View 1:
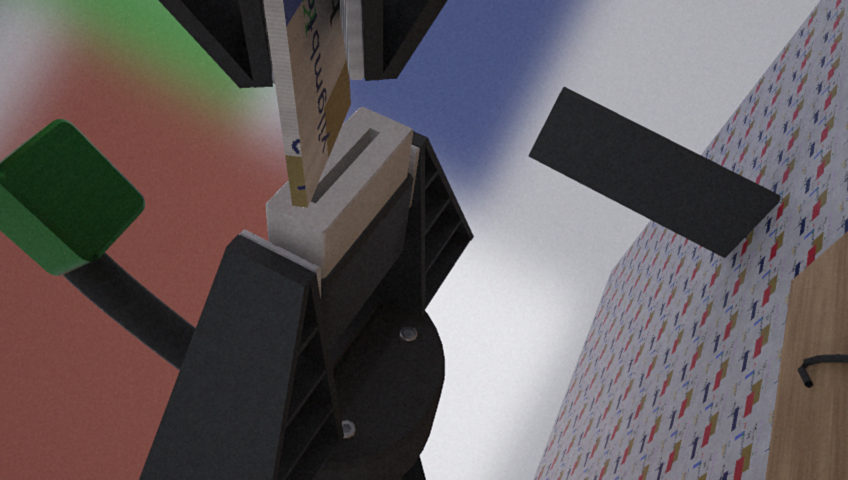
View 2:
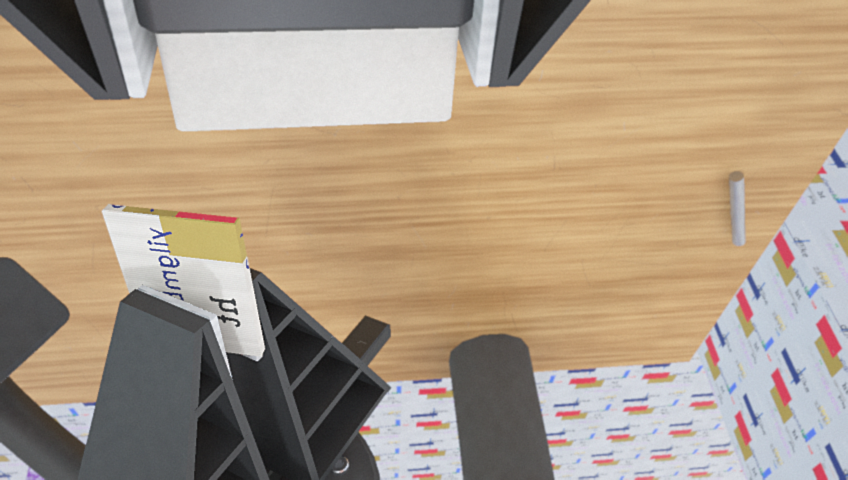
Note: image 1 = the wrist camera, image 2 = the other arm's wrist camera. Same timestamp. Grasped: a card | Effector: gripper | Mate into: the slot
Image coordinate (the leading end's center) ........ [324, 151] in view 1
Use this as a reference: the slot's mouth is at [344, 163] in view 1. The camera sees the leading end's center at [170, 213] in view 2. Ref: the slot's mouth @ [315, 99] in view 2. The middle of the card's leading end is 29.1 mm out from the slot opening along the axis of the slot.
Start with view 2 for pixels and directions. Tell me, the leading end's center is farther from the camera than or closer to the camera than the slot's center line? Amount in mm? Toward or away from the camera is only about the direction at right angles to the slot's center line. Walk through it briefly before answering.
View 2: leading end at [170, 213], slot at [315, 99]
View 1: leading end at [324, 151], slot at [344, 163]
Let g be the gap along the axis, d the offset away from view 2's camera, and s the offset to the right in view 2
s ≈ -23.8 mm
In view 2 it looks 18.2 mm out along the axis: 0.84 g - 0.54 d - 0.08 s = 18.2
In view 1 it looks -2.9 mm across the axis (right is positive): 0.79 d + 0.62 s = -2.9
Solving: g = 29.0 mm, d = 15.0 mm
Answer: Farther, 15.0 mm

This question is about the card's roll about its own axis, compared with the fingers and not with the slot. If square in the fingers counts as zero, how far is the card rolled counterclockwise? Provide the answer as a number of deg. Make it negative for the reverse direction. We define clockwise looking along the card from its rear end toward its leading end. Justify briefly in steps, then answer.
Across its leading end, its midline runs from [104, 206] to [237, 220]
Square in the fingers, that would run from [118, 195] to [225, 233]
So it's rolled about 18° clockwise
Answer: -18

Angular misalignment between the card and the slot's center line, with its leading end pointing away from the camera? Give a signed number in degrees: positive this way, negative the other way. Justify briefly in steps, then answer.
Leading end at [170, 213]
20 mm back along its center line: [193, 300]
If it were straight, that would be at [190, 292]
The difference has a component of 9.4 px closer to the camera
At about 3.88 px/mm, that's 9.4 / 3.88 = 2.4 mm
Its rear end leans asin(2.4 / 20) = 7° that way, so its leading end points farther from the camera
Answer: 7

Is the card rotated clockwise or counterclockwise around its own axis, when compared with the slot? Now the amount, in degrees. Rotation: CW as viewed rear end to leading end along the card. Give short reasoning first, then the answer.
Across its leading end, its midline runs from [104, 206] to [237, 220]
Matched to the slot, that would run from [96, 219] to [241, 207]
So it's rolled about 18° counterclockwise
Answer: Counterclockwise, 18°

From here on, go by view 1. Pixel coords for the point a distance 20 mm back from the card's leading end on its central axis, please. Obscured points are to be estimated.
[312, 21]

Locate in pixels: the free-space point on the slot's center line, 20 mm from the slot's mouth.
[347, 81]

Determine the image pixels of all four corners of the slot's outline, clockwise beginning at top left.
[370, 127], [380, 132], [315, 203], [304, 198]

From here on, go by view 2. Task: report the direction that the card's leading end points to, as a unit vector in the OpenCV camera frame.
[0.00, -0.79, -0.61]

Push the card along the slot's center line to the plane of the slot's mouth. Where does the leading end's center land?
[130, 60]

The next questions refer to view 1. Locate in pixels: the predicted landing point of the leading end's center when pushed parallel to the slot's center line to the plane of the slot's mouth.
[322, 276]
